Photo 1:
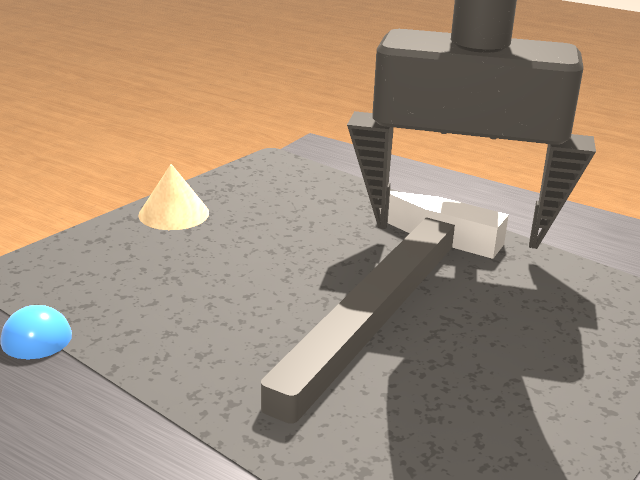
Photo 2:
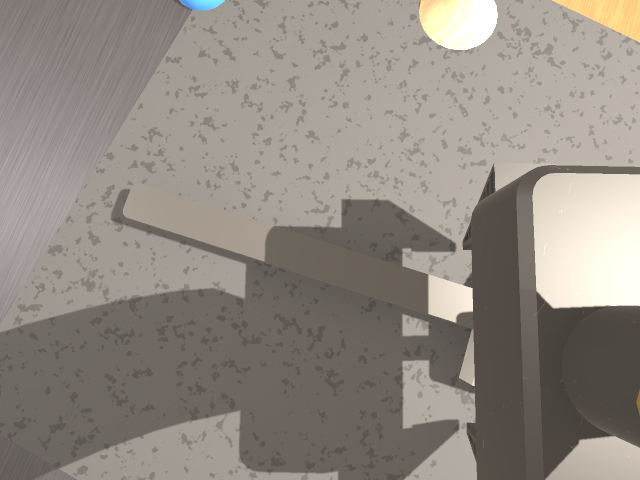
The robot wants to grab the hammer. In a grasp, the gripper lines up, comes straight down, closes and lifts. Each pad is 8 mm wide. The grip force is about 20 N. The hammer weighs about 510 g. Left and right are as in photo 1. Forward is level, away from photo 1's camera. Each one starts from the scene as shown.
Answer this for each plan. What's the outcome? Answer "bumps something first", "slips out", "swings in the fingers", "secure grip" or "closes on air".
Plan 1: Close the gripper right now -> secure grip
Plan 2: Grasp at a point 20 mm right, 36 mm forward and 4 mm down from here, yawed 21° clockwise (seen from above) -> closes on air
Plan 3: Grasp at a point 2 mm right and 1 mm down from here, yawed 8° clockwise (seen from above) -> secure grip
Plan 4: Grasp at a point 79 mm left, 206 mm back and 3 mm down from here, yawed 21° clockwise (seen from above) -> bumps something first
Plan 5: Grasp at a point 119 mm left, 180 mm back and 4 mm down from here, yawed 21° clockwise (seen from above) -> swings in the fingers
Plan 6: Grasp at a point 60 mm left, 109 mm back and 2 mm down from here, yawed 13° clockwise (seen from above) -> swings in the fingers
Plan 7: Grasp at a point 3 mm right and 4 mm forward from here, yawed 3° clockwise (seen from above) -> secure grip
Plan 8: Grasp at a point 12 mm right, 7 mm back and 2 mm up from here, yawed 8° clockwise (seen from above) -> secure grip
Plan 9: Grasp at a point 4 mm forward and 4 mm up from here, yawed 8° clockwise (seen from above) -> secure grip
